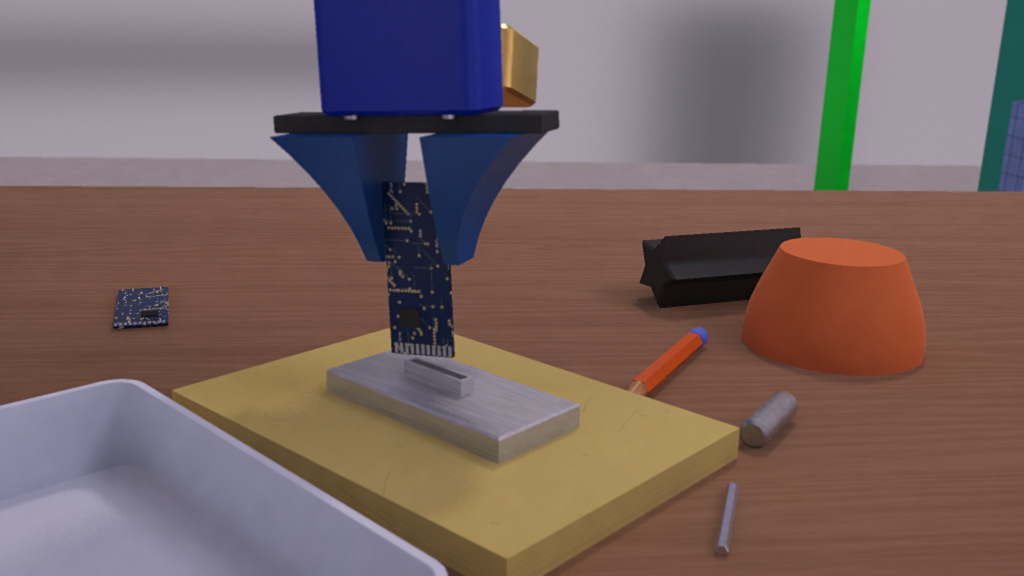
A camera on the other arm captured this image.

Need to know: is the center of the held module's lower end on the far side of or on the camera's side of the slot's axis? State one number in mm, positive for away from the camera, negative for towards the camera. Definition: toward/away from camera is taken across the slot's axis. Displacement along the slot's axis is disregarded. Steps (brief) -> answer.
Bottom at (422, 354), slot at (438, 368)
Gap along the axis ≈ 3.0 mm
Pushed straight in, it lands at (422, 363)
Its miss has a component of 5.6 px away from the camera
Scale that way ≈ 1.03 px/mm
Offset = 5.6 / 1.03 = 5.4 mm
Final answer: +5.4

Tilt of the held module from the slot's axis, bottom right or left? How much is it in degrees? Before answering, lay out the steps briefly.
Bottom at (422, 354)
50 mm back along its center line: (415, 209)
If it were straight, that would be at (423, 211)
The difference has a component of 8.3 px left
At about 3.05 px/mm, that's 8.3 / 3.05 = 2.7 mm
Its upper end leans asin(2.7 / 50) = 3° that way, so its bottom points right
Final answer: right, 3 degrees

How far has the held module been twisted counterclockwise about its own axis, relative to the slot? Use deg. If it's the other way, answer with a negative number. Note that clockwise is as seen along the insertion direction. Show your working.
Across its bottom, its midline runs from (392, 352) to (454, 357)
Matched to the slot, that would run from (400, 349) to (446, 361)
So it's rolled about 22° counterclockwise
Final answer: +22

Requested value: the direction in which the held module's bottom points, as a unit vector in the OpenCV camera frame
[0.03, 0.97, 0.23]
